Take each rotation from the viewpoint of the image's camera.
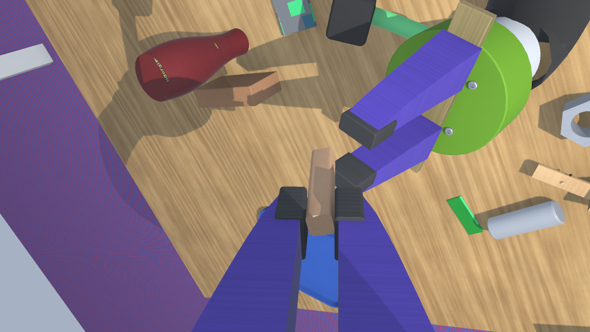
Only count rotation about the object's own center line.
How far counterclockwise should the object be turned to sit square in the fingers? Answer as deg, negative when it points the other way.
-10.1
